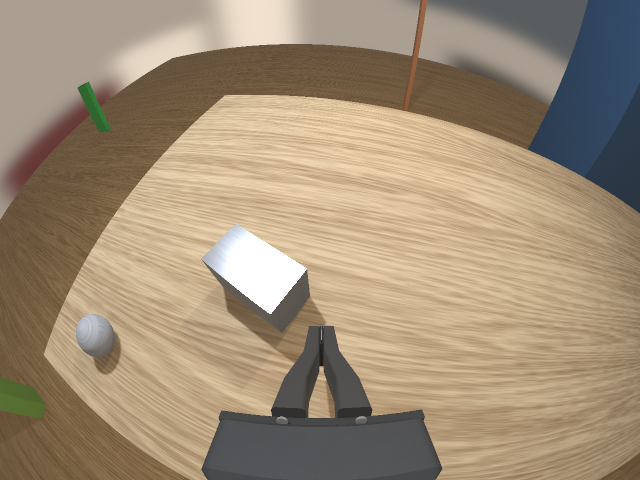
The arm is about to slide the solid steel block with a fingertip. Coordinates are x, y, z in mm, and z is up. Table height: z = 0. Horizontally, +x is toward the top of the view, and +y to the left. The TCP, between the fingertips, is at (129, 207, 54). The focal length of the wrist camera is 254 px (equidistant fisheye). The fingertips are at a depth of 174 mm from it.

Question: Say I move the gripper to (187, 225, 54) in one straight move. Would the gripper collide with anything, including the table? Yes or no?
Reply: Yes
